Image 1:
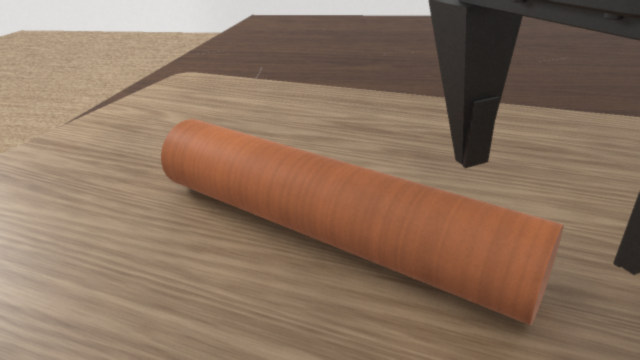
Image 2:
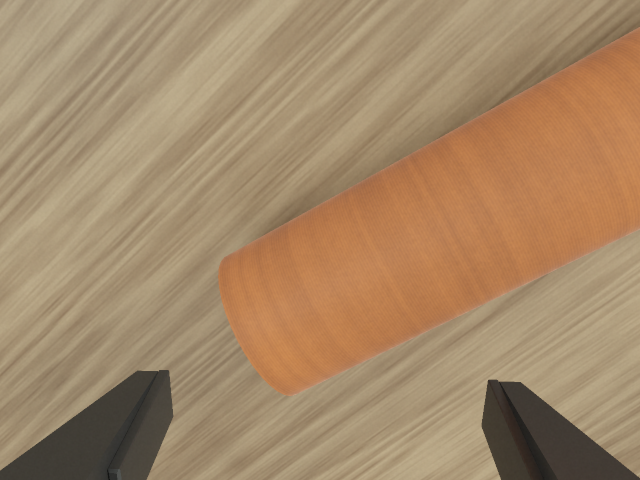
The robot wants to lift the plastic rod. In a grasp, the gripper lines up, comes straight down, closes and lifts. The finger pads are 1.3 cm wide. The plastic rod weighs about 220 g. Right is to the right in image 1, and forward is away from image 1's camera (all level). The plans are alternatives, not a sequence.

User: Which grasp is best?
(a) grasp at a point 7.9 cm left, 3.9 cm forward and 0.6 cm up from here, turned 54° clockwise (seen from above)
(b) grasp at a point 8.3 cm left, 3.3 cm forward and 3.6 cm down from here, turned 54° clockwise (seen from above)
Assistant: (b)
